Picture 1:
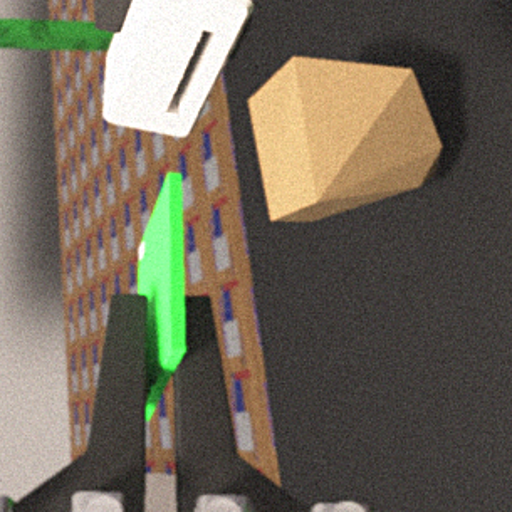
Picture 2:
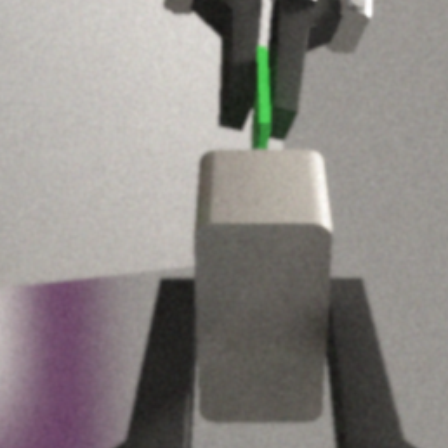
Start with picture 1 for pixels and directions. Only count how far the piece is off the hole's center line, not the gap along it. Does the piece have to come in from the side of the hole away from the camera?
Yes
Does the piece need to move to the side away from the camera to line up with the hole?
No
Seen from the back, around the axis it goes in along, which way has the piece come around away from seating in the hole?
Counterclockwise
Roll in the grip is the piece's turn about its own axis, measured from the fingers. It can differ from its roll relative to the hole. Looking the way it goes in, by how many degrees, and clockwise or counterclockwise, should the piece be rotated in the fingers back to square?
It should be rotated 12° counterclockwise back to square.
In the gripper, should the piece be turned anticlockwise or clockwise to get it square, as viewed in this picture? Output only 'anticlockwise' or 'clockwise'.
anticlockwise
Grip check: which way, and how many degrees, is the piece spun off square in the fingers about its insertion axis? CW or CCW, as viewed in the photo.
CW 12°
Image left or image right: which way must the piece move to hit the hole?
Image right
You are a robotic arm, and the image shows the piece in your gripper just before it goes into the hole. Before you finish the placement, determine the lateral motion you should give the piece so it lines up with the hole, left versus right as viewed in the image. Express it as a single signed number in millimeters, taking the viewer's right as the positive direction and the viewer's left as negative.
+6.5 mm
